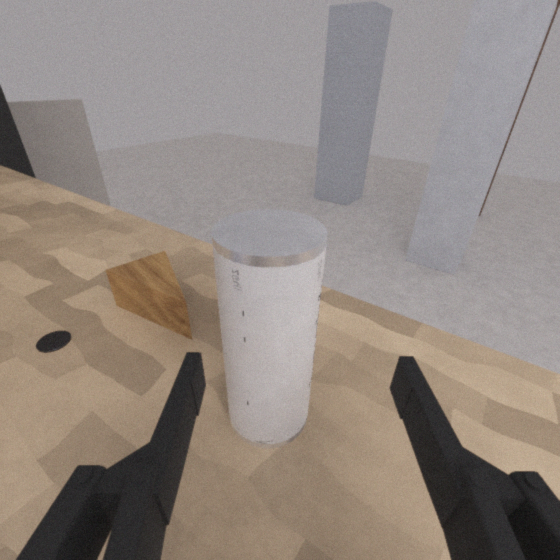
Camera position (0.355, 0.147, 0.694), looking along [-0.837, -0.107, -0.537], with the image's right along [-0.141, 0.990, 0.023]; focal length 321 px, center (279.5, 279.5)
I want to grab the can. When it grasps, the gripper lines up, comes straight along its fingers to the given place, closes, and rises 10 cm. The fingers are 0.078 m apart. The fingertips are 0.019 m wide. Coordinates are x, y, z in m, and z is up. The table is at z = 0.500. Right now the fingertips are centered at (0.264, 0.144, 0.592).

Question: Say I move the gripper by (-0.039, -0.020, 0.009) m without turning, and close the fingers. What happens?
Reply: It's held firmly, and lifts cleanly.

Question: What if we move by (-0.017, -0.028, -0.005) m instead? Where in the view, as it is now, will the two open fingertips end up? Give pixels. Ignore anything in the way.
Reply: (159, 342) and (325, 345)

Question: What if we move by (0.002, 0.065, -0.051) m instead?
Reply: (347, 466) and (513, 468)

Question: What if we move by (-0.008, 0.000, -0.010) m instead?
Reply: (212, 370) and (386, 373)

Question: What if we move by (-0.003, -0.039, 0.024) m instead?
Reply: (104, 308) and (304, 312)

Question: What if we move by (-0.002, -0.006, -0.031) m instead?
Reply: (199, 410) and (365, 412)

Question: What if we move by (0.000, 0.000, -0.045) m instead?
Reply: (213, 433) and (374, 436)

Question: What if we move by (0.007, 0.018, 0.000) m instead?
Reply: (243, 389) and (445, 392)
